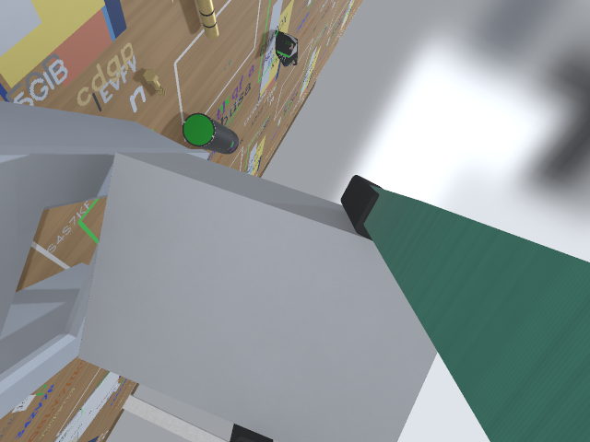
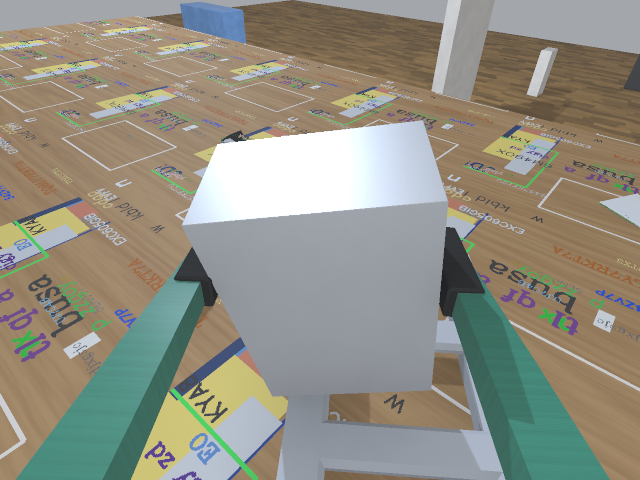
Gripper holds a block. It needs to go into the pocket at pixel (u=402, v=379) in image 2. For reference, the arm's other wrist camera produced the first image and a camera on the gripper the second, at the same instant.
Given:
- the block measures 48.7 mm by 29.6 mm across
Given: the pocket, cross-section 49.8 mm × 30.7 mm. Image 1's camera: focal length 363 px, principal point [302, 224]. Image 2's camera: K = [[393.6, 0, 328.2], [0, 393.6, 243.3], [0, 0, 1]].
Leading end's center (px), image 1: [137, 245]
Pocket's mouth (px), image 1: [64, 288]
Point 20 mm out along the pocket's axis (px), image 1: [133, 321]
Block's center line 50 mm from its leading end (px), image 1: [323, 315]
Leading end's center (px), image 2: [349, 350]
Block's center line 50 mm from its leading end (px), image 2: [328, 243]
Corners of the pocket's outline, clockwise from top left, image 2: [333, 339], [464, 348], [485, 428], [328, 417]
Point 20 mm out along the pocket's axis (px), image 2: [411, 344]
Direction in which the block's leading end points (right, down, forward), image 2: [0.14, 0.71, 0.69]
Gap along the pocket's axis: 13 mm
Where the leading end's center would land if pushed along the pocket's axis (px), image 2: [347, 373]
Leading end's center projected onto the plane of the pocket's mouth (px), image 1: [91, 223]
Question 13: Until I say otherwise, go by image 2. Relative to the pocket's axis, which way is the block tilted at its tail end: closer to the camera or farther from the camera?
Closer
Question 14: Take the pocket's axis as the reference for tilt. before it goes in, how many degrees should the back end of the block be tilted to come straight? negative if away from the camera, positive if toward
-8°
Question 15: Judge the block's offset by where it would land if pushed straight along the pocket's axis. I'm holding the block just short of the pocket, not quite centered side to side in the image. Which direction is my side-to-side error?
Leftward.
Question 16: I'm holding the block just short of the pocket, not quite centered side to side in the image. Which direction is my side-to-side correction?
Rightward.
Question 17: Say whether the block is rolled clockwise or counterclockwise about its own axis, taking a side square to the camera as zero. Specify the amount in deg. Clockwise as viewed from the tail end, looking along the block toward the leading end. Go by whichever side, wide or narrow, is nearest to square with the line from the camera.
Clockwise, 9°
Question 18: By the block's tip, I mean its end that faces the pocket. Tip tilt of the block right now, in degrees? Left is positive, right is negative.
-8°
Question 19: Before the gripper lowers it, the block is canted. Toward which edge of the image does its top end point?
Left
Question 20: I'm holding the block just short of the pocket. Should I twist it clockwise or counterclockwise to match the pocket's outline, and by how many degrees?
Clockwise, 2 degrees.
